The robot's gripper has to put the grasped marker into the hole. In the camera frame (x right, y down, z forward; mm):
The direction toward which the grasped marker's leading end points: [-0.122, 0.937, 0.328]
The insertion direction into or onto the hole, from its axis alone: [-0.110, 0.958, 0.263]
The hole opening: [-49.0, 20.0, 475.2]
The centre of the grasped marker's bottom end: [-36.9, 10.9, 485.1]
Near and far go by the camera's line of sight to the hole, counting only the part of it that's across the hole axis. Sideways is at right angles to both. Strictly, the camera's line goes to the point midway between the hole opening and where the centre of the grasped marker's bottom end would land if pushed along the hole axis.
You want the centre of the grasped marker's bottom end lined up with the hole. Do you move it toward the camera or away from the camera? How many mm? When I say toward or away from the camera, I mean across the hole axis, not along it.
11.2 mm toward
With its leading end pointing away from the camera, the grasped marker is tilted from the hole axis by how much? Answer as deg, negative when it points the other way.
4
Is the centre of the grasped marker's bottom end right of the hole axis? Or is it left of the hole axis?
right
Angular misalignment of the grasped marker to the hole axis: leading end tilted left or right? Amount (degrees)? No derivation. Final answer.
0°
